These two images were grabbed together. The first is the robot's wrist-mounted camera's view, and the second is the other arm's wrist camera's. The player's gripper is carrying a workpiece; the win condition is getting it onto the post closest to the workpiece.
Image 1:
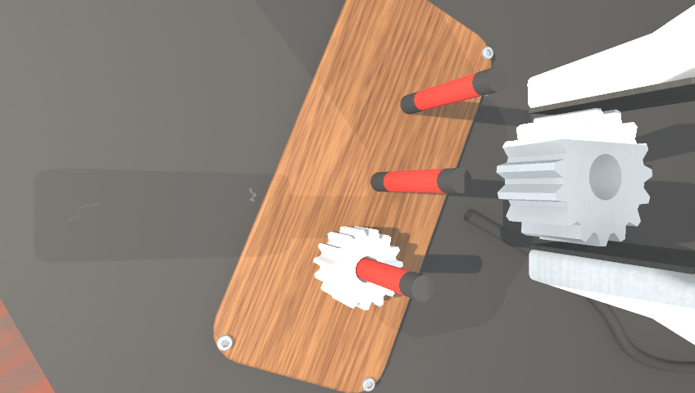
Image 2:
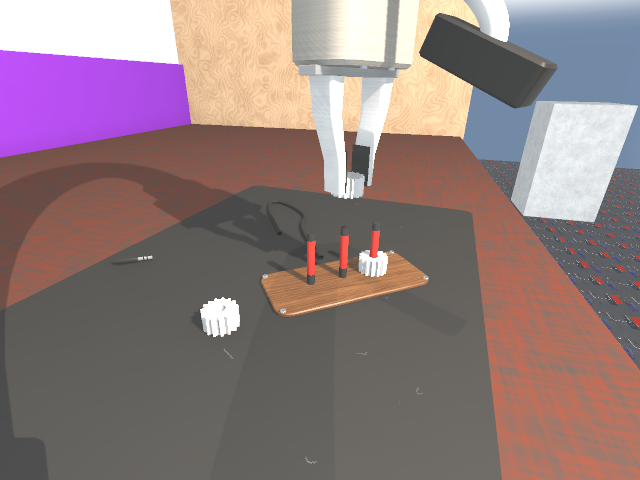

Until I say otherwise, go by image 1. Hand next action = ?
It's lined up and straight, so slide it straight on.

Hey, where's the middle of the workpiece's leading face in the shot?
(544, 178)

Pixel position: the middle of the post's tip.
(461, 180)

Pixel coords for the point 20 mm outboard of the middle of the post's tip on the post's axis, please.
(510, 179)

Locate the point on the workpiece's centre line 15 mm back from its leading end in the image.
(601, 177)

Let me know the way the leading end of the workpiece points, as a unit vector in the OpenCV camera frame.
[-0.40, -0.02, 0.91]

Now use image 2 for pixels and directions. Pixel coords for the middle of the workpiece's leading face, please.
(347, 193)

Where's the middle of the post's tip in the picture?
(345, 227)

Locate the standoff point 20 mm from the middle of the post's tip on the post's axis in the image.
(346, 206)

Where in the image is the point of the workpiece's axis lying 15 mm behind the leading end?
(347, 176)

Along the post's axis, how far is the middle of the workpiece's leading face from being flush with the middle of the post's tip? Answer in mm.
32 mm

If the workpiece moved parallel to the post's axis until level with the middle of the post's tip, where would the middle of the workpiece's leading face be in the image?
(345, 227)

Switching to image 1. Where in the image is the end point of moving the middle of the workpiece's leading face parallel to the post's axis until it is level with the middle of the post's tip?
(459, 179)
